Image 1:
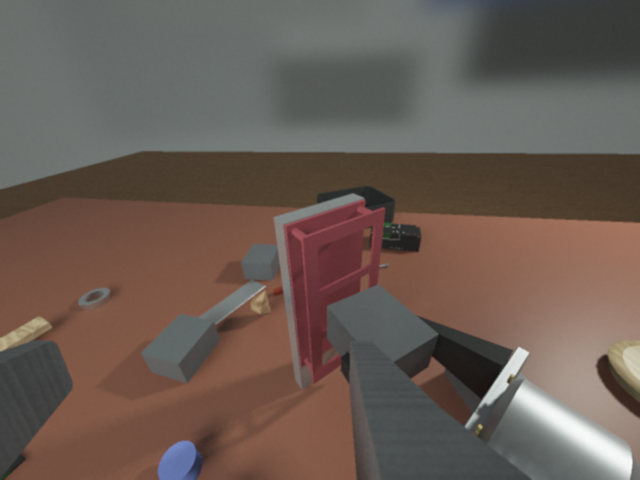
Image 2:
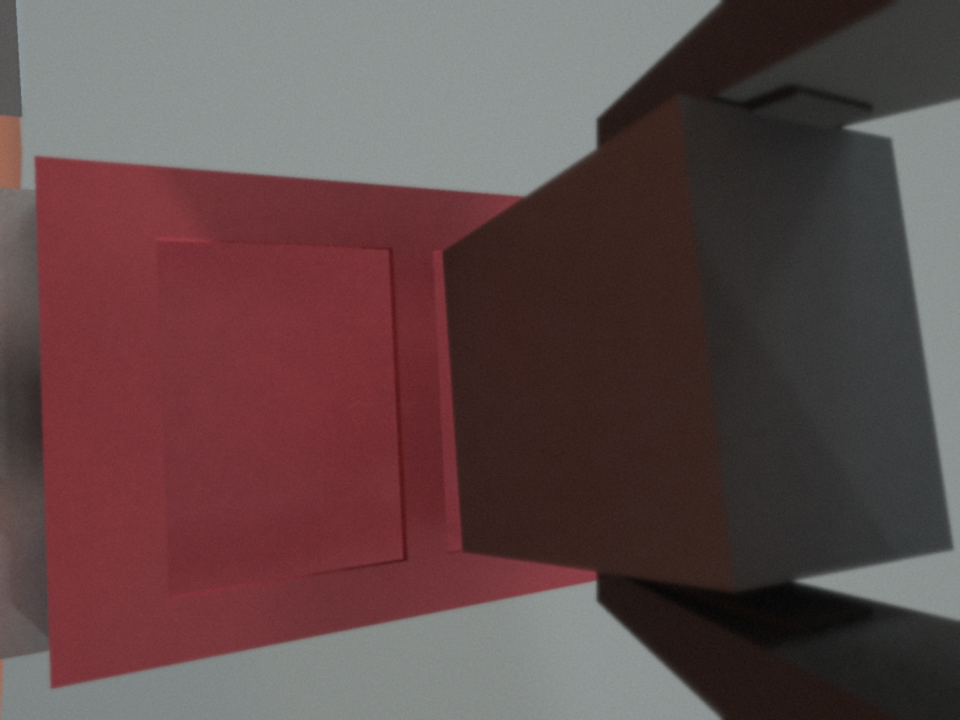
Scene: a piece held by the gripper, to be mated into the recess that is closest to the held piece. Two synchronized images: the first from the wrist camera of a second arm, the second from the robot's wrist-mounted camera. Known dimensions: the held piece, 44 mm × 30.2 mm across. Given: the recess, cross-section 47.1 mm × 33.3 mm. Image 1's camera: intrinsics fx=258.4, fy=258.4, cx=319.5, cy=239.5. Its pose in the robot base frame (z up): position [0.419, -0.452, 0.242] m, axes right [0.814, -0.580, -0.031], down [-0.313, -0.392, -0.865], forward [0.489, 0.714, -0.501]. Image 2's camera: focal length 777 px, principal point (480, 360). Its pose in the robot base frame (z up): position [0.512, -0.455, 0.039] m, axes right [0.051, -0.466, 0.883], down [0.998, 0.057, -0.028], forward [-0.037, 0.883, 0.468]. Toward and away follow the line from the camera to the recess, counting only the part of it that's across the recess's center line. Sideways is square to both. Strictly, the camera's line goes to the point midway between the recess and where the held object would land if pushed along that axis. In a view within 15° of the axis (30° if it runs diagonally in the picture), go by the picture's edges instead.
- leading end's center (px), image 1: (352, 310)
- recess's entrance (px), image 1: (346, 302)
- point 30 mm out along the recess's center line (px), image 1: (376, 328)
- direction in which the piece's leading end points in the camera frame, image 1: [-0.50, -0.42, 0.76]
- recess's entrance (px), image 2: (532, 395)
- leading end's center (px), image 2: (540, 395)
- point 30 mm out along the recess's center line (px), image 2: (653, 391)
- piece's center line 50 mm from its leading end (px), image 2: (806, 338)
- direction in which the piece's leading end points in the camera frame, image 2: [-0.46, 0.15, 0.88]
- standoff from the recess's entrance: 0.0069 m
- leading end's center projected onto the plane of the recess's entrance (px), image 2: (517, 396)
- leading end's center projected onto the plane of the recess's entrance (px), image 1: (346, 305)
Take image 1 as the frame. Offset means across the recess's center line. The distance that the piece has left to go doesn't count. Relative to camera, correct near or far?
Near
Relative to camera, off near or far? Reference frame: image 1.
Far
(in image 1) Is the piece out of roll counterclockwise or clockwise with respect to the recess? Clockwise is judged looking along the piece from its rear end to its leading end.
clockwise
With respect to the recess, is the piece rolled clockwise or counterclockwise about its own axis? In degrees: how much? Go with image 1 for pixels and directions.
clockwise, 1.6 degrees
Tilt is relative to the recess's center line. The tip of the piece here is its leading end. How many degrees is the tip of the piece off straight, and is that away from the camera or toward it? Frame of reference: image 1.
3.0°, away from the camera
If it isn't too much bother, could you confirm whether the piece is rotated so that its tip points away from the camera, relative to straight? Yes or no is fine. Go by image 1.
Yes
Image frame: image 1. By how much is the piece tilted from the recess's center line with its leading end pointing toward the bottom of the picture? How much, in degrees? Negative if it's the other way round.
-4.7
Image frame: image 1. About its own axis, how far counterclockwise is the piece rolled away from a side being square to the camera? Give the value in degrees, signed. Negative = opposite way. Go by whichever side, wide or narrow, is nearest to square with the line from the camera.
-33.0
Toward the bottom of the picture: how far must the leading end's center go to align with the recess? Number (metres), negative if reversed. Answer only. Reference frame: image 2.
-0.0001
